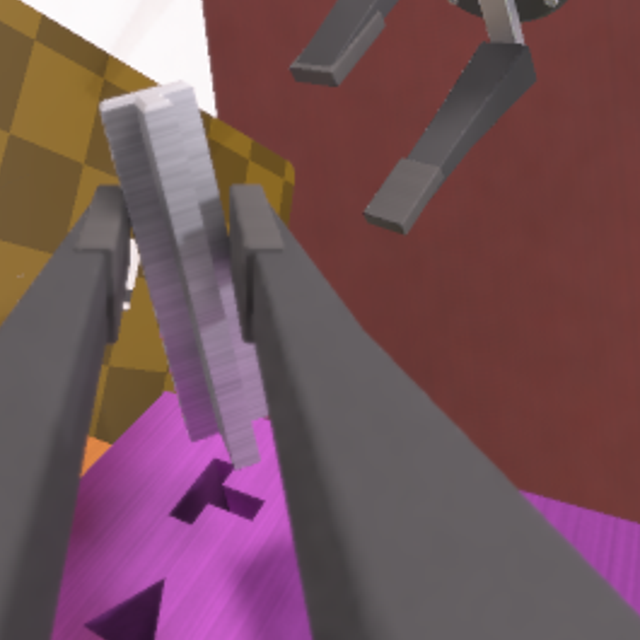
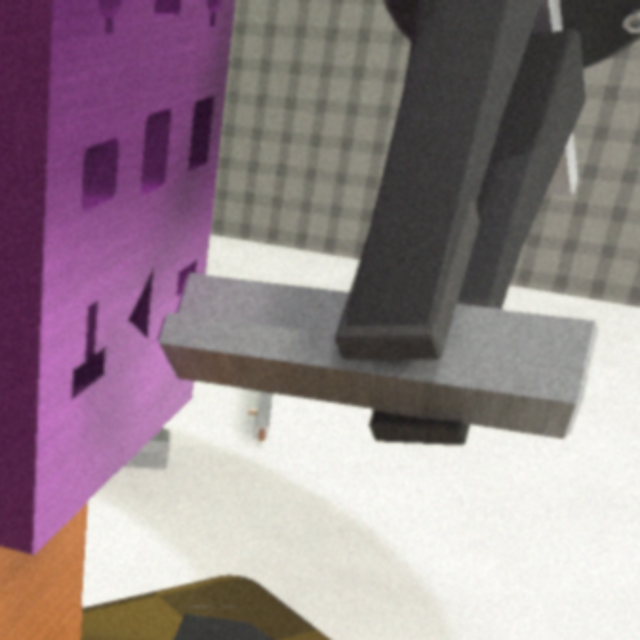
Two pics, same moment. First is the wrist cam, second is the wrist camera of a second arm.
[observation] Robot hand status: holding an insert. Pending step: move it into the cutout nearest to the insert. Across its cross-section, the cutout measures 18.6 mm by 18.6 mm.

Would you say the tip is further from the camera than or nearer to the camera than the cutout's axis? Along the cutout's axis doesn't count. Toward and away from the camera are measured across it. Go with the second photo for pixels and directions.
Nearer
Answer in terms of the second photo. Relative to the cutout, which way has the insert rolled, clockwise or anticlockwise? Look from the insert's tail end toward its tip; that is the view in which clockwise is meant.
Clockwise
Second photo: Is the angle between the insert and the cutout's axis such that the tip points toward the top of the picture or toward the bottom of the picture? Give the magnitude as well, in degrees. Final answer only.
Down, 1°
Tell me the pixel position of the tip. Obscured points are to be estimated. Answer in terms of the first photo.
(235, 440)
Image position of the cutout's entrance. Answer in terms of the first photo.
(224, 497)
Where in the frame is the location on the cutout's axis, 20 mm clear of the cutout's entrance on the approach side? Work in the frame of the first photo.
(203, 422)
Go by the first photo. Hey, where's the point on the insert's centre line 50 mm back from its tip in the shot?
(181, 223)
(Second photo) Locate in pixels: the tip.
(176, 319)
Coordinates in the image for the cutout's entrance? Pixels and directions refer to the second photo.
(90, 346)
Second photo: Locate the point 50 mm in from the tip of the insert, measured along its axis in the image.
(434, 354)
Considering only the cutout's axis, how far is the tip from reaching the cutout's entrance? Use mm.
18 mm
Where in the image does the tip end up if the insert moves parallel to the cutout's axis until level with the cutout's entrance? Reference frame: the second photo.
(93, 306)
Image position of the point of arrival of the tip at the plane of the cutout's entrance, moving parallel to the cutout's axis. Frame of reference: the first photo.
(254, 511)
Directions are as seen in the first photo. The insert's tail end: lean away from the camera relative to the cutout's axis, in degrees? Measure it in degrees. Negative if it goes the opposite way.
-1
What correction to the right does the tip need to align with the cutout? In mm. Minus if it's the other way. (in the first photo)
-6
